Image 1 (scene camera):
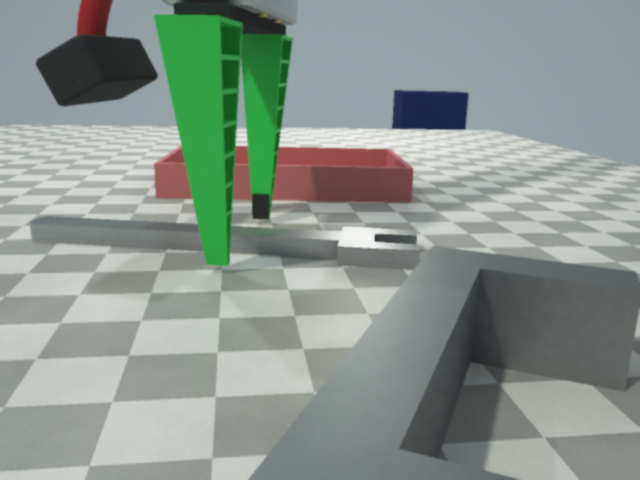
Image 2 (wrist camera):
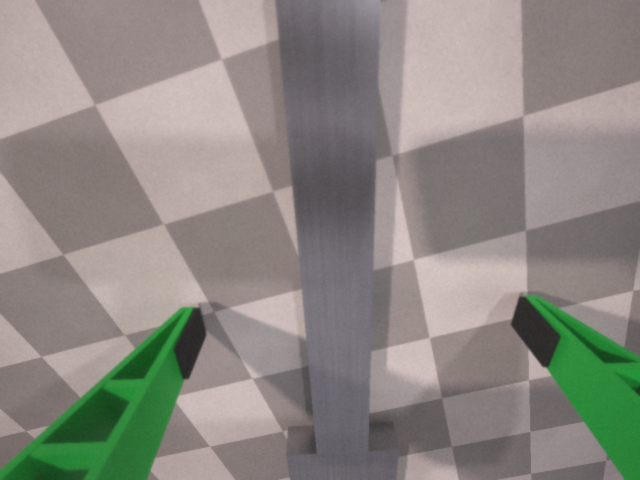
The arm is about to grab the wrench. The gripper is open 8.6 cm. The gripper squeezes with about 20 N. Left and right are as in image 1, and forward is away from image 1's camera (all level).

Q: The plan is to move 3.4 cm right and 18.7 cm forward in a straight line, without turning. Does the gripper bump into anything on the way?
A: Yes
